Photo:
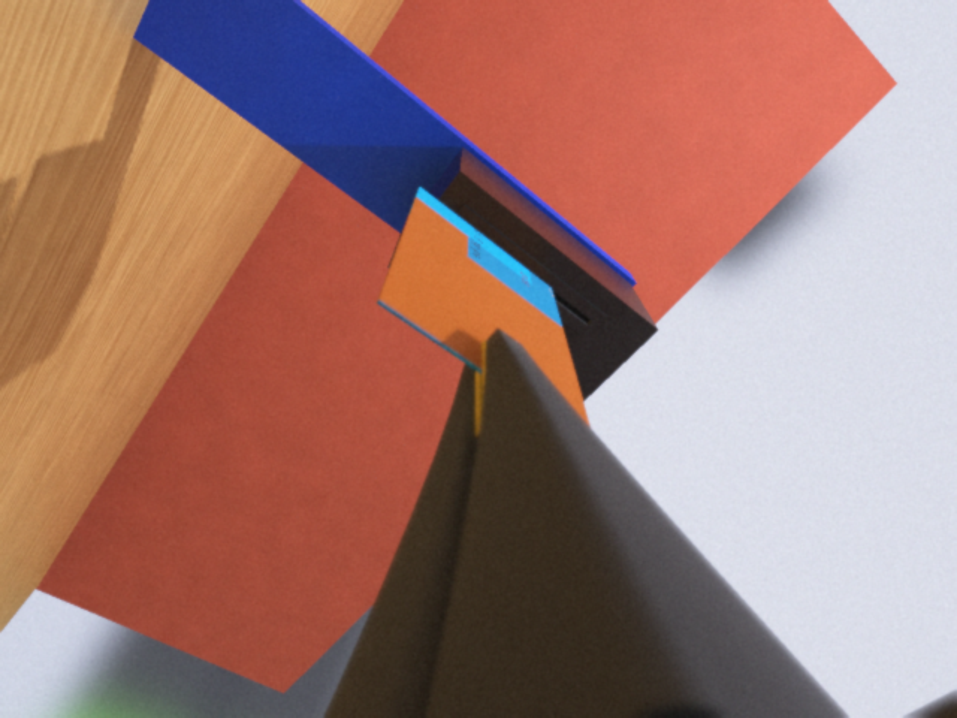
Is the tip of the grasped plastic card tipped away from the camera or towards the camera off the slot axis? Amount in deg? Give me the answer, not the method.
0 degrees

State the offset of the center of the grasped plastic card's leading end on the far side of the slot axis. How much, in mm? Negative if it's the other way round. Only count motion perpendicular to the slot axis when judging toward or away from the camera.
-15.1

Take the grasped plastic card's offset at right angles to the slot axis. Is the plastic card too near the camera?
Yes
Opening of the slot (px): (529, 276)
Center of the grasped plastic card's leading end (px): (487, 240)
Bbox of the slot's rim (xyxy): [464, 226, 588, 322]
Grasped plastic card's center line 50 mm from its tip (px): (490, 304)
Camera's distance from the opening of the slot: 19.9 cm
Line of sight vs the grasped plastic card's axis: 18 degrees
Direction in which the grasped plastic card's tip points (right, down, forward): [0.00, -0.49, 0.87]
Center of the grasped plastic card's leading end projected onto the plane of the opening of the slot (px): (487, 238)
